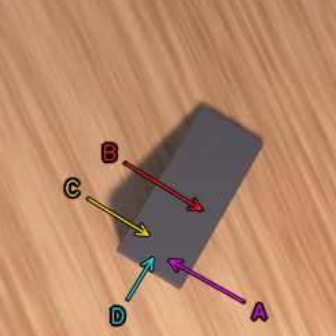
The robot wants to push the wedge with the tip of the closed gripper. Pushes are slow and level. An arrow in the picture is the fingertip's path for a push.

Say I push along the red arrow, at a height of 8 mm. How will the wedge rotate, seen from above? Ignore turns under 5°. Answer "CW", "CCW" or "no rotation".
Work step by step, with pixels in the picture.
The push goes from [124, 163] to [201, 209].
In the picture, it goes mostly right.
The center of mass is at [180, 213].
The push's line passes above the center of mass.
Pushing right, above the center of mass, turns it clockwise.
Answer: CW
